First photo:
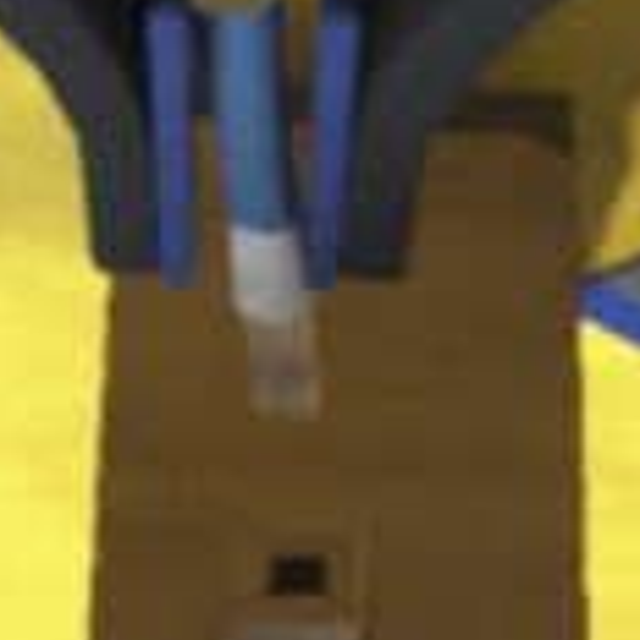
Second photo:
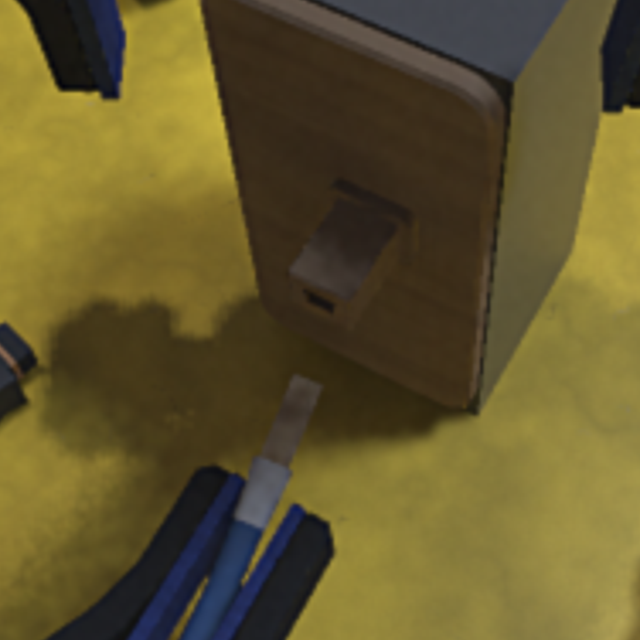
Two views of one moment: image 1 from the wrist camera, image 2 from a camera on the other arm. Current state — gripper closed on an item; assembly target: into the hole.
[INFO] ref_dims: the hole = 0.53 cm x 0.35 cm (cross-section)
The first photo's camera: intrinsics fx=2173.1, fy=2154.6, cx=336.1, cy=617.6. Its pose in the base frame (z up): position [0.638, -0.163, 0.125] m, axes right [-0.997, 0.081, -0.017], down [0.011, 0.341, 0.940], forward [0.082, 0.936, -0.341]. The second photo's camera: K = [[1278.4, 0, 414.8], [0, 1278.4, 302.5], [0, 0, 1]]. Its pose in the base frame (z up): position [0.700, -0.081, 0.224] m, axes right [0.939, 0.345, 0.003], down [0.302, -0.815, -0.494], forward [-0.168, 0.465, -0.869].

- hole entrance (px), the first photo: (299, 575)
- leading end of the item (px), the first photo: (291, 399)
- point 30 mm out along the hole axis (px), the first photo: (320, 420)
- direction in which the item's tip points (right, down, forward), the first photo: [0.07, 0.50, 0.86]
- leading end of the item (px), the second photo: (307, 381)
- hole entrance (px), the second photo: (319, 301)
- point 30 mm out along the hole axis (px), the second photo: (206, 470)
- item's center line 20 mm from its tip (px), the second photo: (256, 505)
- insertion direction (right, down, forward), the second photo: [0.48, -0.76, 0.44]
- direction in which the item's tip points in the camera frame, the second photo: [0.35, -0.89, 0.30]
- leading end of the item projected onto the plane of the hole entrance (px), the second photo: (331, 345)
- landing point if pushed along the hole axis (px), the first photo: (287, 436)
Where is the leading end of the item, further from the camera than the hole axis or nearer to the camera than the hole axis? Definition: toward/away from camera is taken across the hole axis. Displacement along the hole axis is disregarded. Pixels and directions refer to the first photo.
further
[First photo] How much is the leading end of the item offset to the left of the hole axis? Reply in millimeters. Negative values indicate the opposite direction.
+2.3
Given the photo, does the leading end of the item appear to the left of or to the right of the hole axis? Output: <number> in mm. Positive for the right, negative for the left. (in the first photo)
-2.3
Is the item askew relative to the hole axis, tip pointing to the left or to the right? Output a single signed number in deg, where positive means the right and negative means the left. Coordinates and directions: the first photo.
+8
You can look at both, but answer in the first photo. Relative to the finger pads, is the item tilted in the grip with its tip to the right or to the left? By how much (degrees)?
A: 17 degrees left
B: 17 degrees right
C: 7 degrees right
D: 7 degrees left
C
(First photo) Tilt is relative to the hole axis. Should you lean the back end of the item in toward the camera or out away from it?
toward
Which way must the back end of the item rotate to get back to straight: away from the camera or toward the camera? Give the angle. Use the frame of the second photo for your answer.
Toward the camera, 8°
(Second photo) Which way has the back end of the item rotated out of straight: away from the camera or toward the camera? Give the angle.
Away from the camera, 8°
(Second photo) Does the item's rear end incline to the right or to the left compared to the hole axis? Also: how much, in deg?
10 degrees right
